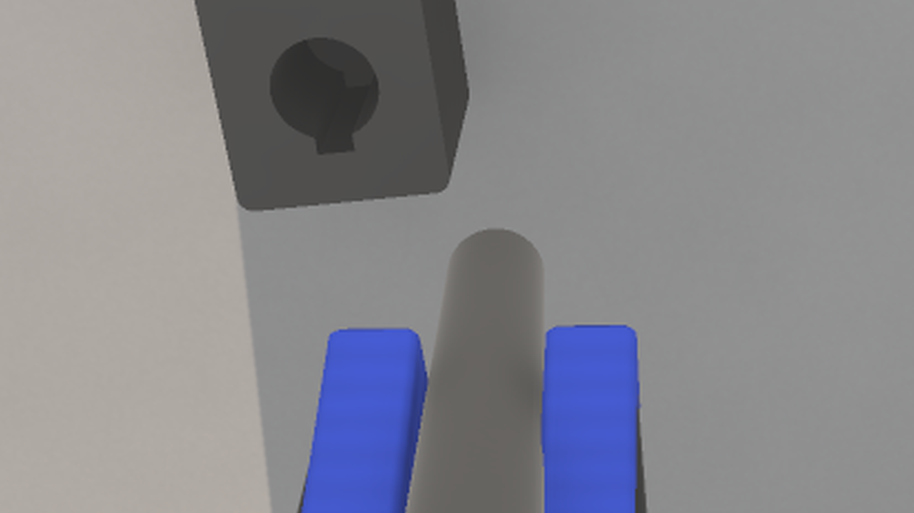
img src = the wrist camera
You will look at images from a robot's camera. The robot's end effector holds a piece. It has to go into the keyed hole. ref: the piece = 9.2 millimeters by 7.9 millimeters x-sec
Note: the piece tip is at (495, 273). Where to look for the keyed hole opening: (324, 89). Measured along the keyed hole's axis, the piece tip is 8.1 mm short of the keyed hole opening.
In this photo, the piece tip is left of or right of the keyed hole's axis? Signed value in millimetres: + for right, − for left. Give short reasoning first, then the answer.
Leading end at (495, 273), keyed hole at (324, 89)
Gap along the axis ≈ 8.1 mm
Pushed straight in, it lands at (502, 231)
Its miss has a component of 210.5 px right
Scale that way ≈ 11.94 px/mm
Offset = 210.5 / 11.94 = 17.6 mm
So: 17.6
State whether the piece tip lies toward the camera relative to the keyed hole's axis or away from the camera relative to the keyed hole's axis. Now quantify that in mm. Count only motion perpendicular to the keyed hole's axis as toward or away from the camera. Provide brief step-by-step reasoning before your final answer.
Leading end at (495, 273), keyed hole at (324, 89)
Gap along the axis ≈ 8.1 mm
Pushed straight in, it lands at (502, 231)
Its miss has a component of 88.7 px away from the camera
Scale that way ≈ 10.79 px/mm
Offset = 88.7 / 10.79 = 8.2 mm
So: Away, 8.2 mm
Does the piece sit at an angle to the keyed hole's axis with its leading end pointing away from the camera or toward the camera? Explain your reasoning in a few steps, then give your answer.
If it were straight, the piece would be seen about 27° from end-on
It's seen about 19° from end-on
Its rear end leans 27 - 19 = 8° toward the camera, so its leading end points away from the camera
So: Away
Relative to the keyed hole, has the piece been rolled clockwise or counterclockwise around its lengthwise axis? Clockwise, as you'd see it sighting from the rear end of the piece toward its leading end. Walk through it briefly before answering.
Across its leading end, its midline runs from (447, 276) to (544, 271)
Matched to the keyed hole, that would run from (448, 279) to (543, 268)
So it's rolled about 5° clockwise
So: Clockwise
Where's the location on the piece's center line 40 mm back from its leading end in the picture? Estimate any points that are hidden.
(477, 487)
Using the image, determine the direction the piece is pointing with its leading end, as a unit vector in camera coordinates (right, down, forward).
[-0.07, -0.24, 0.97]
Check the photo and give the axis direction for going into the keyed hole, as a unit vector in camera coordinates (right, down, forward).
[-0.02, -0.38, 0.92]
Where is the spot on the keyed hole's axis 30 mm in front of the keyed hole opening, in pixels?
(252, 248)
